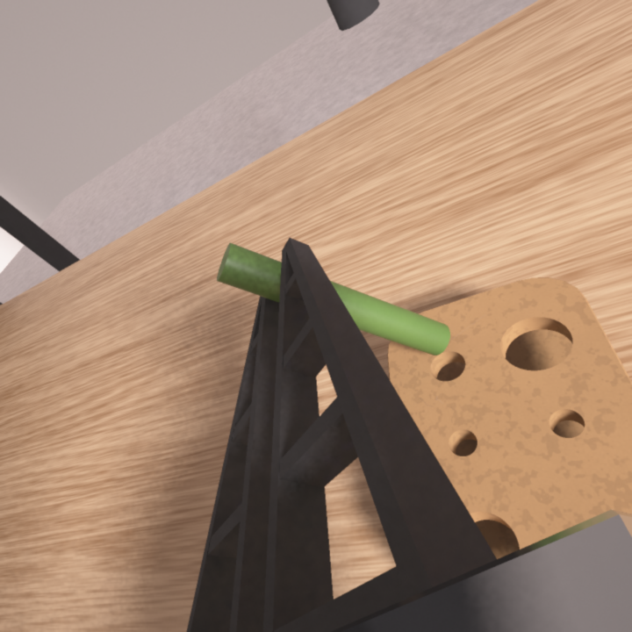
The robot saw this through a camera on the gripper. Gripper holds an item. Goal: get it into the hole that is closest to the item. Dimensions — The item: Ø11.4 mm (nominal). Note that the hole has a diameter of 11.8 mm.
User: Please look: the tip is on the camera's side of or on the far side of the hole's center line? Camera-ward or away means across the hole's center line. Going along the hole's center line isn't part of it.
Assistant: Far side

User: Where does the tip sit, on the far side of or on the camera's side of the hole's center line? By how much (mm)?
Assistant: 7.6 mm to the far side

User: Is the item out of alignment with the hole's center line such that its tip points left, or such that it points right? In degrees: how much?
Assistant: 32.0 degrees right

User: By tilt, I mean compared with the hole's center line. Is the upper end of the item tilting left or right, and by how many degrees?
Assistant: Left, 32.0 degrees
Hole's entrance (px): (447, 366)
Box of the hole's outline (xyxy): [430, 351, 465, 381]
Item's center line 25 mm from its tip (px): (377, 317)
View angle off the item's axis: 53.4 degrees
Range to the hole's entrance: 14.8 cm
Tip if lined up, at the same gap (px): (442, 357)
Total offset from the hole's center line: 7.8 mm
